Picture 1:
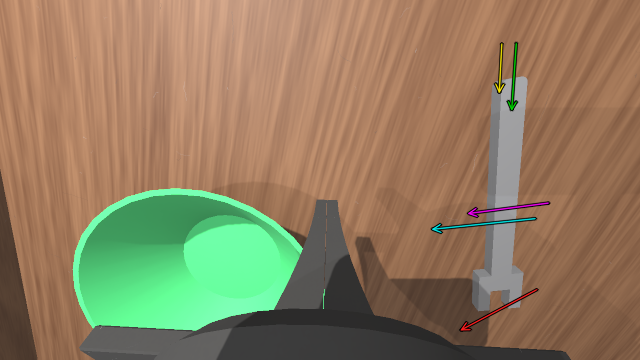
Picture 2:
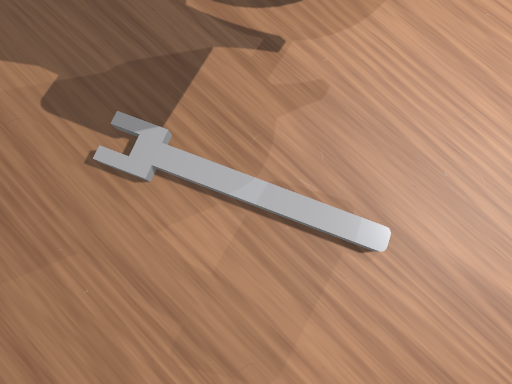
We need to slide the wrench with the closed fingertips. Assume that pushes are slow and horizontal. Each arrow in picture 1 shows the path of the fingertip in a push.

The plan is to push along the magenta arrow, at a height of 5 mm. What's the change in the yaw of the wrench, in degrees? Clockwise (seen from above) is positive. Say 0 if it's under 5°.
-23
